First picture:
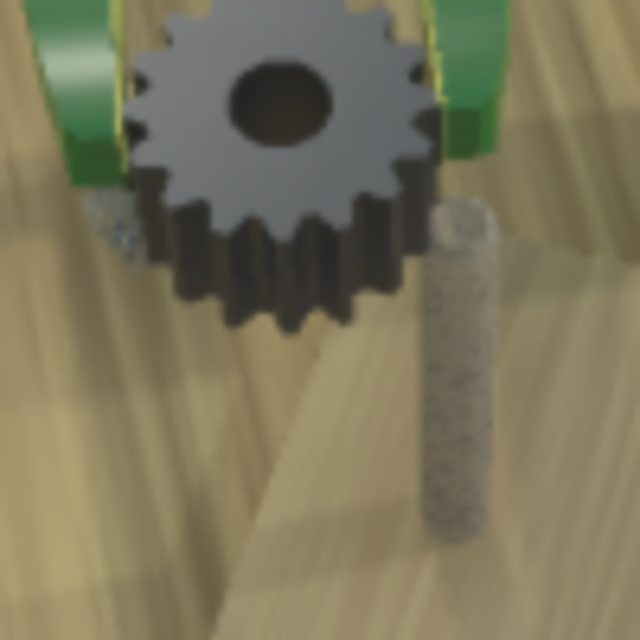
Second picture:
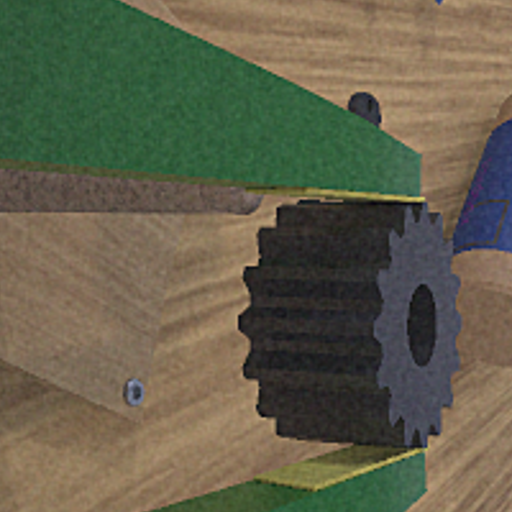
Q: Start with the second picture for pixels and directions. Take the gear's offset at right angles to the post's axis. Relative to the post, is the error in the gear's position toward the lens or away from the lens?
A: Away from the lens
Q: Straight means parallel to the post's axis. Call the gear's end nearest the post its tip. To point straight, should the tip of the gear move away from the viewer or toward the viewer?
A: away
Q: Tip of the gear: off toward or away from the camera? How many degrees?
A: Toward, 4°
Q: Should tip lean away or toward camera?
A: away
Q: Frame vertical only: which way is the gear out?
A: Toward the bottom
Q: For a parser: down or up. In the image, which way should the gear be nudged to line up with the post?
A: up
